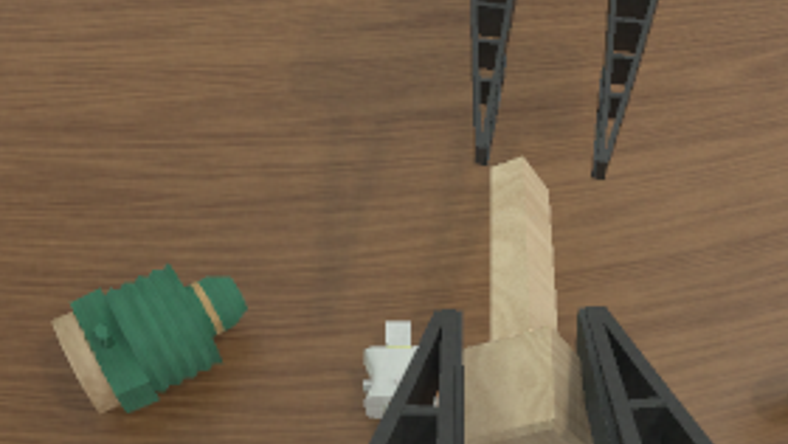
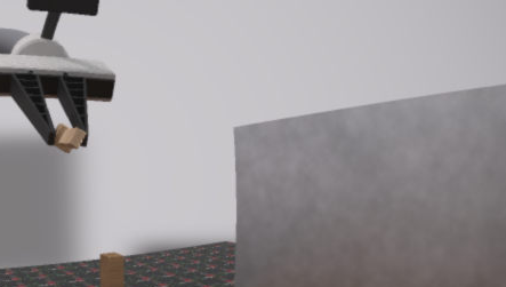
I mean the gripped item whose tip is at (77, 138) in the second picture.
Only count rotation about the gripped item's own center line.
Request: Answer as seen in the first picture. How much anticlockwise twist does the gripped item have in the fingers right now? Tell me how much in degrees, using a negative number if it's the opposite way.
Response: 29
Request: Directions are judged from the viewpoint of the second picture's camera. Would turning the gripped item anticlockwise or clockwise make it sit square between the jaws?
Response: anticlockwise
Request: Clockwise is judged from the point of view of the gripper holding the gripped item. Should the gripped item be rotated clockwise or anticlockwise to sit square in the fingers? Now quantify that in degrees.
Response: clockwise, 29°
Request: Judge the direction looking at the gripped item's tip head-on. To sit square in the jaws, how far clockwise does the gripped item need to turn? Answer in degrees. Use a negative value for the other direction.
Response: -29
